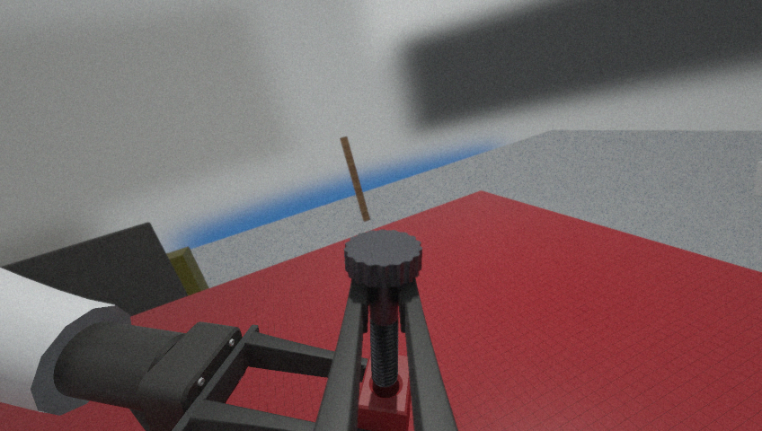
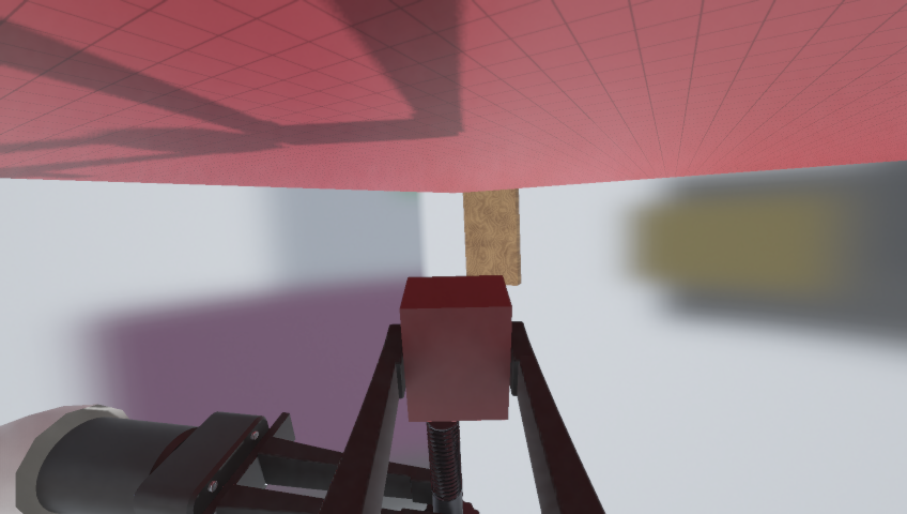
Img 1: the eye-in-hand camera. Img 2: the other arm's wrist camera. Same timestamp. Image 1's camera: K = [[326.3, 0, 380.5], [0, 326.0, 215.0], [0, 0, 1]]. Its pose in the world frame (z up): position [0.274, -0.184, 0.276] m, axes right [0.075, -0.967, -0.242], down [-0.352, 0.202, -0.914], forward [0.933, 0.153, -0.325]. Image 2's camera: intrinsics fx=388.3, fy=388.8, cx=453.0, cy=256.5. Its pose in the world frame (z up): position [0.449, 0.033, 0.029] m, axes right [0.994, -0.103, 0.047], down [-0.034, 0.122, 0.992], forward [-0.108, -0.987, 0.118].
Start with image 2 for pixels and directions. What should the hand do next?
Shift the held bolt 4 mm right. Then slide it straight in.
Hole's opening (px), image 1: [385, 383]
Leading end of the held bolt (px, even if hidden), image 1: [384, 376]
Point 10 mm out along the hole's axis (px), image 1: [385, 371]
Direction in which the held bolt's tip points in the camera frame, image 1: [0.01, 0.92, 0.38]
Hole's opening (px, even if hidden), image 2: [450, 398]
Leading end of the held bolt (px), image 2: [442, 416]
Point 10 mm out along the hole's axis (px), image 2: [451, 416]
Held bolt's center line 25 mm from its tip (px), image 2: [444, 457]
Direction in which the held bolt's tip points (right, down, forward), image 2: [-0.04, -0.94, -0.35]
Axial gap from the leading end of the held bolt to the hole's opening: 10 mm
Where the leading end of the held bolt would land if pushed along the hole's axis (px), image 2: [441, 399]
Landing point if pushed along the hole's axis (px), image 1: [384, 389]
